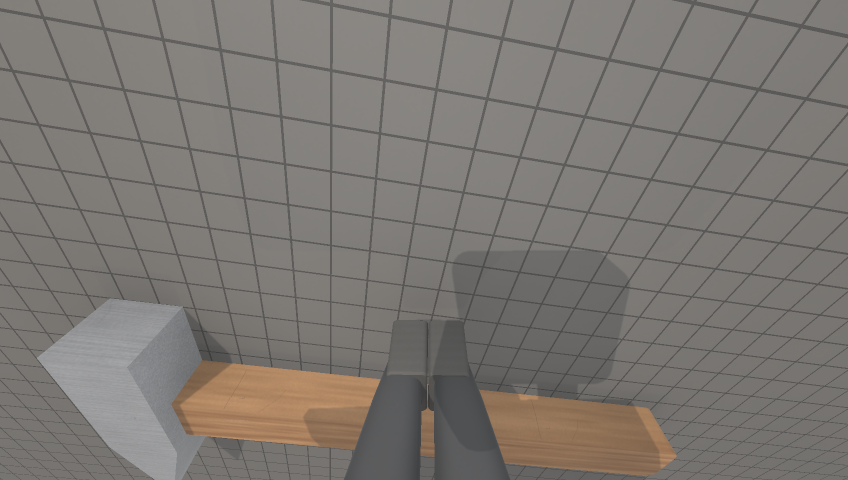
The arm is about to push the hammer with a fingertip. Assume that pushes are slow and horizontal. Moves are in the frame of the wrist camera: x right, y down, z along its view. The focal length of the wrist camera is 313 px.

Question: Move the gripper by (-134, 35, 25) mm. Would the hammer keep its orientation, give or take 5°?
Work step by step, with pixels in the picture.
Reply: The push goes from (428, 338) to (76, 409).
In the picture, it goes mostly left.
The center of mass is at (191, 399). Projected to the push's height, it's at (188, 404).
The push's line passes above the center of mass.
Pushing left, above the center of mass, turns it counterclockwise.
Answer: No.

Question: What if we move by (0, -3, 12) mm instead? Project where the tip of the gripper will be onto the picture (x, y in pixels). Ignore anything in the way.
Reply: (426, 317)

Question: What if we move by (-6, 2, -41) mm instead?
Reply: (396, 424)
